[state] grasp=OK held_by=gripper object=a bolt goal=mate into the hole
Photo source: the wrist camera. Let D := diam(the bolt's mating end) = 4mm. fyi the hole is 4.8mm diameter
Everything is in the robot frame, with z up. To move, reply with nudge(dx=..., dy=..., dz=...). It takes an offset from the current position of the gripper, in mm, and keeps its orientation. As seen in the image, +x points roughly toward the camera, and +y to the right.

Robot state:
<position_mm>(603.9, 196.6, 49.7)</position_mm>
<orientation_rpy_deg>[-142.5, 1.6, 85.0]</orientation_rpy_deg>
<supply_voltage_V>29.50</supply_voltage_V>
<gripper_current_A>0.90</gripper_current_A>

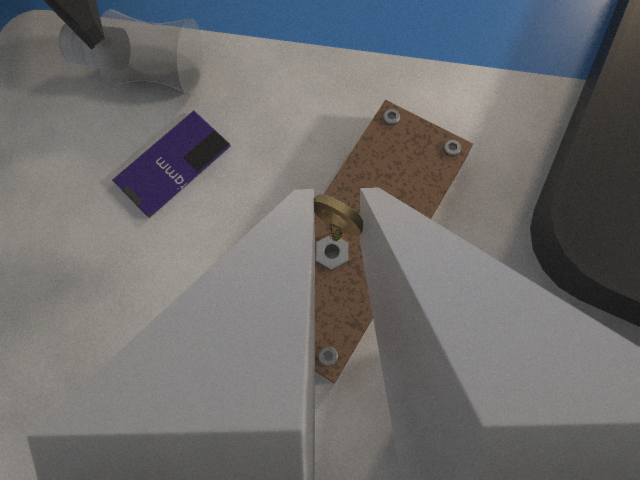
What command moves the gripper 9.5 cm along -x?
nudge(dx=-95.0, dy=0.0, dz=0.0)
